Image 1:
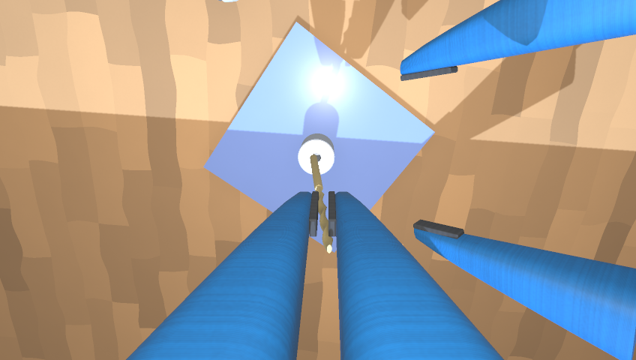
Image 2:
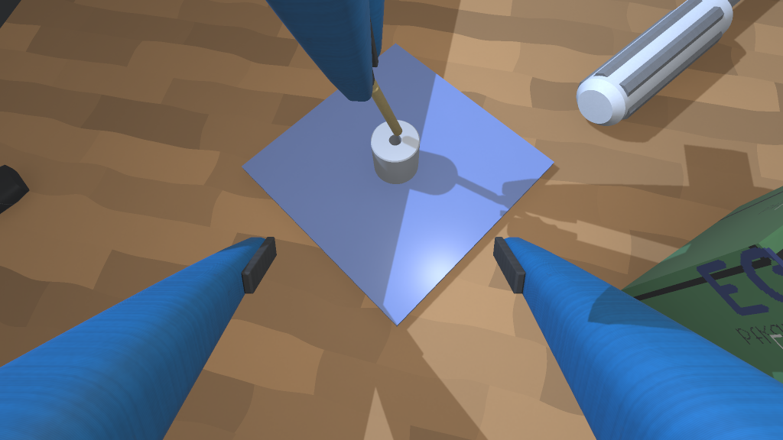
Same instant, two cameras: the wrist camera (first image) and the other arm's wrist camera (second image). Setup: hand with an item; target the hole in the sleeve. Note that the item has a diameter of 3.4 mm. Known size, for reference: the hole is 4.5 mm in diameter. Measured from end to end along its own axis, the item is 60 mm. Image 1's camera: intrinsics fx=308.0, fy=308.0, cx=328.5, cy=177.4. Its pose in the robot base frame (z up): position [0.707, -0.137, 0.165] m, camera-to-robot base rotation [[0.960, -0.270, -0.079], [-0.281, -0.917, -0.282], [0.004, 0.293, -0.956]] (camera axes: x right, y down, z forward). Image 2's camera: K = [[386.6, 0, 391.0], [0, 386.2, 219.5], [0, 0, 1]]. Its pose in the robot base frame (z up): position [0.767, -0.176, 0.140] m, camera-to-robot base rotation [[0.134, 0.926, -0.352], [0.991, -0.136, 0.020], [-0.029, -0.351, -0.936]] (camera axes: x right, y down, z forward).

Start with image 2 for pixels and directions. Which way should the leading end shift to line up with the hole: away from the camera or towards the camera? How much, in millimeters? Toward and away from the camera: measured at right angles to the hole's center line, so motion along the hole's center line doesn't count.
1.0 mm towards
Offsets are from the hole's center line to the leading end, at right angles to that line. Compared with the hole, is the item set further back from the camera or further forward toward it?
Further back
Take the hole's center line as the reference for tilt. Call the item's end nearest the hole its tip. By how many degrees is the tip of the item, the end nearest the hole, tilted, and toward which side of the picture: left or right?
15° to the right
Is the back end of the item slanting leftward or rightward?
It slants leftward.
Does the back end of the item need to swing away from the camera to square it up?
Yes
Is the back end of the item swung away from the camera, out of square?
No
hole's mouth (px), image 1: (316, 157)
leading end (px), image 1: (313, 157)
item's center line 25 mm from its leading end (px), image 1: (318, 186)
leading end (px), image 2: (398, 131)
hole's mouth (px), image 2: (395, 140)
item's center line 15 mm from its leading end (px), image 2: (385, 109)
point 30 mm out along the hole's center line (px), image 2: (393, 82)
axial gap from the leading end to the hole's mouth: 3.5 mm
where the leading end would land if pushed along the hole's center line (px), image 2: (398, 137)
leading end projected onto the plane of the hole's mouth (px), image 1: (313, 155)
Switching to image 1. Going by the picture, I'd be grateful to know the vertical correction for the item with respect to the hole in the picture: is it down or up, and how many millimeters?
Down, 0.9 mm
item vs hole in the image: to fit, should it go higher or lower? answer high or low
low
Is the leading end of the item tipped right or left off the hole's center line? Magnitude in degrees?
7° left
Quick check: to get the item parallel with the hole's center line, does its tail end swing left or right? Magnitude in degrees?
7° left
